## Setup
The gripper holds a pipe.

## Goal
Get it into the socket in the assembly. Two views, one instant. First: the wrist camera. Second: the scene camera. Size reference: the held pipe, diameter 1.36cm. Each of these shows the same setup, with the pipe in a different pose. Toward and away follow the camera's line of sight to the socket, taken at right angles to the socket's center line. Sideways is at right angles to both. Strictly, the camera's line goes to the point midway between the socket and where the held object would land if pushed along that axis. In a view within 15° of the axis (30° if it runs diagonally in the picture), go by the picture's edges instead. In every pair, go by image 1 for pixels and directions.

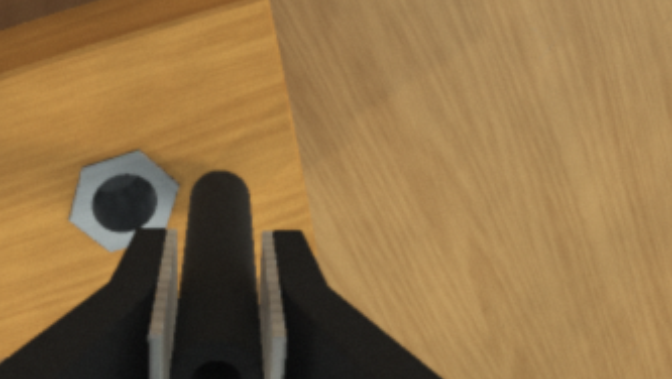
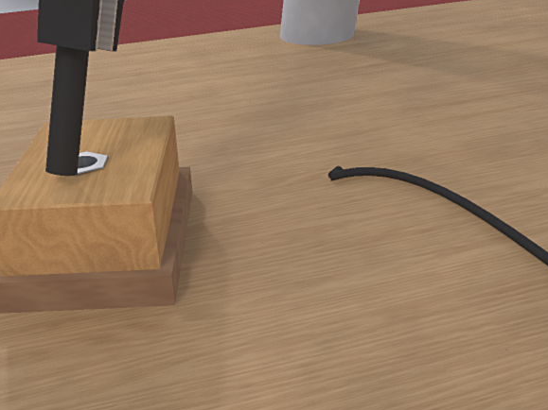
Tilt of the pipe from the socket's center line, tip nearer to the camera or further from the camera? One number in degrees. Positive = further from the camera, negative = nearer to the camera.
+13
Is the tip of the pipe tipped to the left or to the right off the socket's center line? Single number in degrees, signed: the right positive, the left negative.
+11
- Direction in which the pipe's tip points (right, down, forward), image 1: [0.03, -0.30, 0.95]

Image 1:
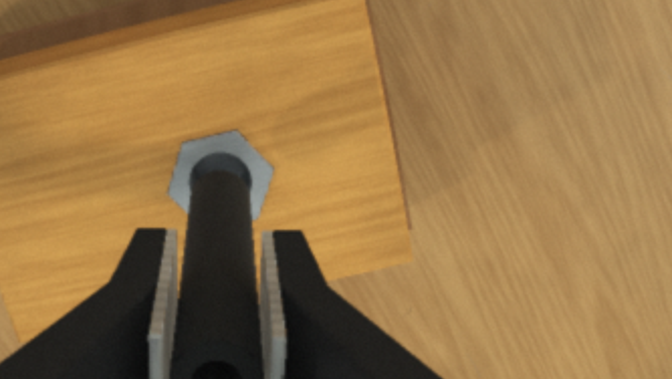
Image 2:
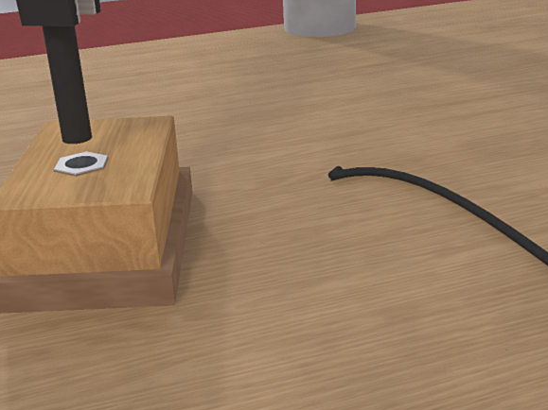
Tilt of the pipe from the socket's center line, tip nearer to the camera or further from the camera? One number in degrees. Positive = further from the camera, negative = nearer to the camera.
0
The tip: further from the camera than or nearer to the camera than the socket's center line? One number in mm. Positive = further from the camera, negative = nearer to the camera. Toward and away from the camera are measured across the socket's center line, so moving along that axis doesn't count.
0
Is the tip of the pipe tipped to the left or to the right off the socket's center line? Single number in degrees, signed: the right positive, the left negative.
0
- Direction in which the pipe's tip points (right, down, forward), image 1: [0.03, -0.30, 0.95]

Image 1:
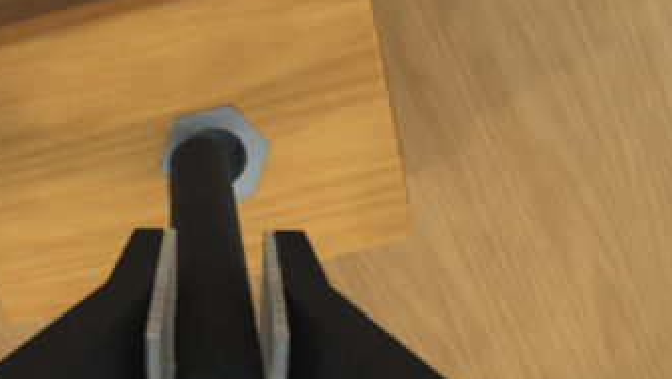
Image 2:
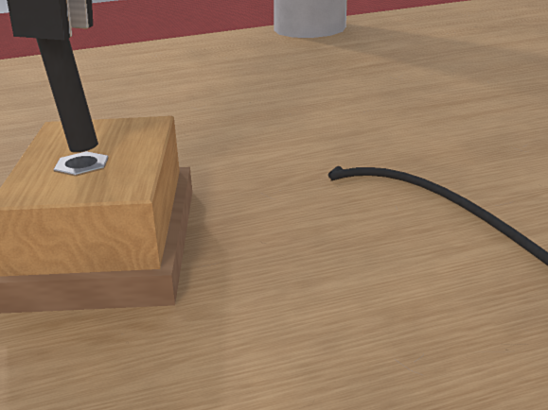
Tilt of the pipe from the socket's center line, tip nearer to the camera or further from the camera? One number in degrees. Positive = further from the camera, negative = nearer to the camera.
-6
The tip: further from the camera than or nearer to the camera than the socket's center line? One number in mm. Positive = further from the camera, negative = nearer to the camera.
-1
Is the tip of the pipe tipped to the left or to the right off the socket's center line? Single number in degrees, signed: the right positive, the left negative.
-3
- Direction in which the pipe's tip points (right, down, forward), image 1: [-0.04, -0.44, 0.90]

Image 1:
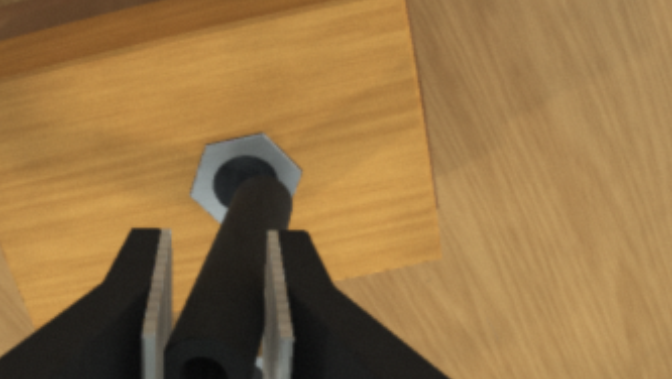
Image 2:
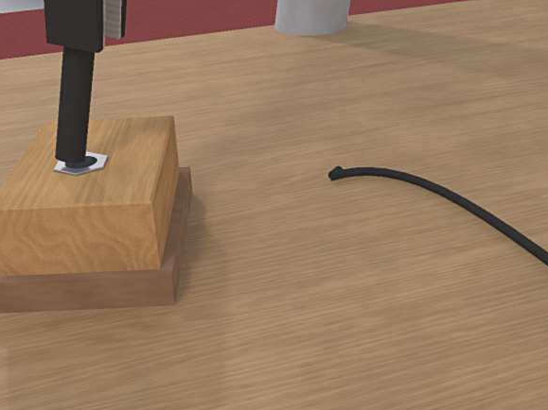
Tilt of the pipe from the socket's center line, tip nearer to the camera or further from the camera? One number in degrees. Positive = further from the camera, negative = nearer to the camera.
+11
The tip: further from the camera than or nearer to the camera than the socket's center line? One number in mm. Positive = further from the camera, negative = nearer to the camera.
+3
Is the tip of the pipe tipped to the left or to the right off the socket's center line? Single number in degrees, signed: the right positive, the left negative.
+8
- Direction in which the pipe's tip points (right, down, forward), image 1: [0.18, -0.28, 0.94]
